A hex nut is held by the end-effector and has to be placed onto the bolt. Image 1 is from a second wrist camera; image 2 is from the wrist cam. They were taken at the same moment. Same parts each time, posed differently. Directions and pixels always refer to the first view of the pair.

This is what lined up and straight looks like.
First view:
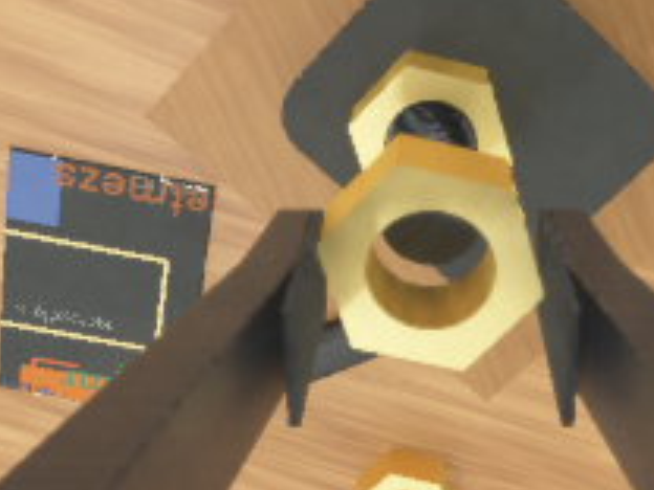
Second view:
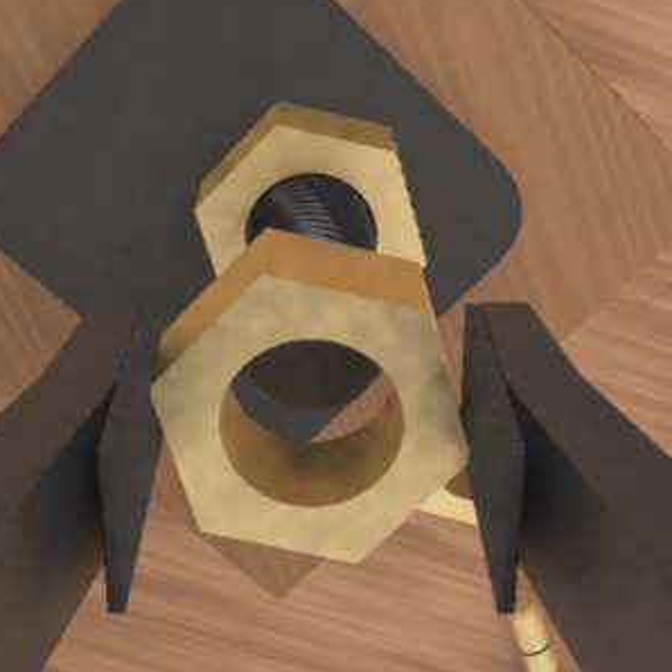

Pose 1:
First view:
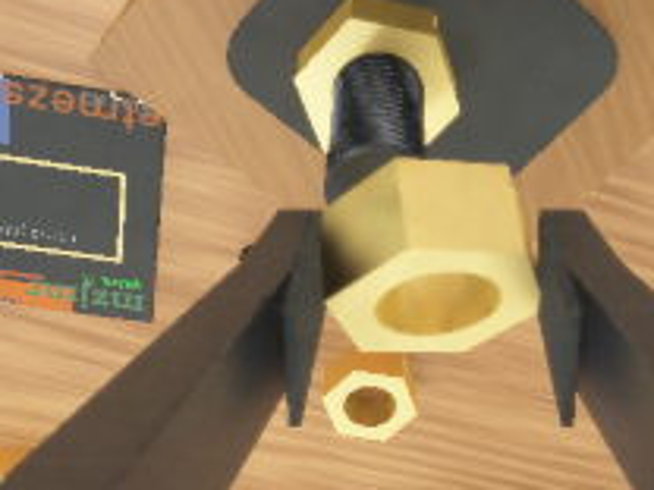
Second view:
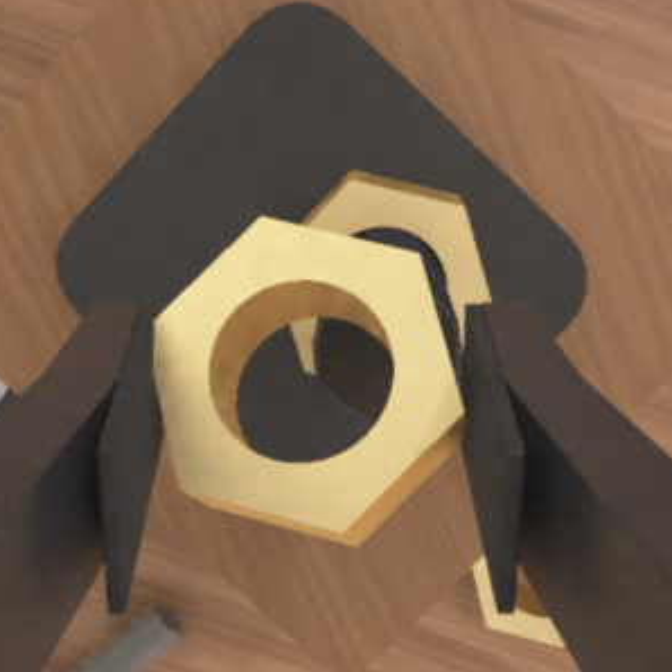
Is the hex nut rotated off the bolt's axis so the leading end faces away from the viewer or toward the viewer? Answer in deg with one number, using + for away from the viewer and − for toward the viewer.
-25
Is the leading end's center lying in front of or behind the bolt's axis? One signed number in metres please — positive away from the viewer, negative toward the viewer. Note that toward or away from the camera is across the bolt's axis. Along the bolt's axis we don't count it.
-0.0023
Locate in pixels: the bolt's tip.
(376, 194)

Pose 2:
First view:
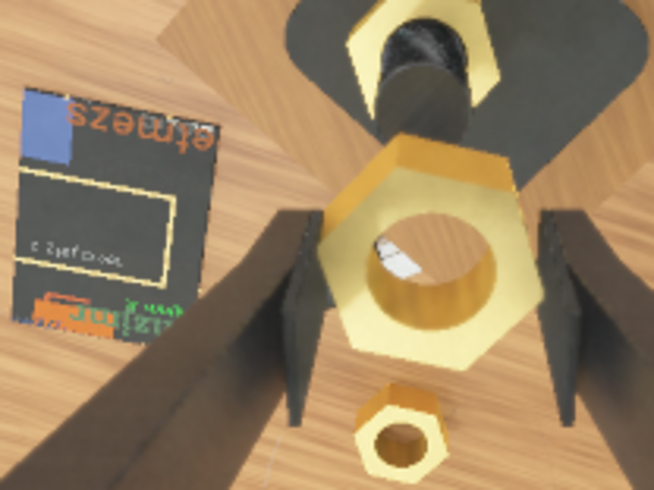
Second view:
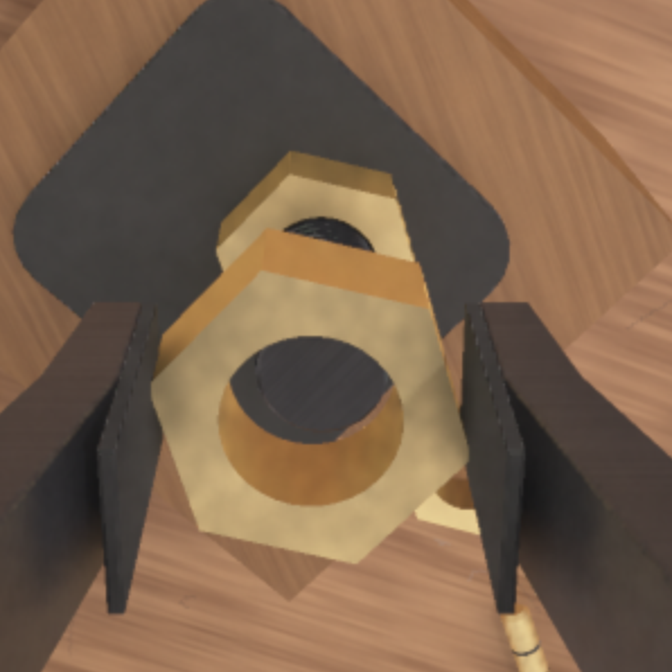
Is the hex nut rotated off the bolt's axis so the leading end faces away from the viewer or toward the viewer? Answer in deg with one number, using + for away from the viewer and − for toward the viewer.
-1
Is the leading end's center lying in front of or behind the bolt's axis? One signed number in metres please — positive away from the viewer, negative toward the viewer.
0.0105
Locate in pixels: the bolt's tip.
(422, 111)
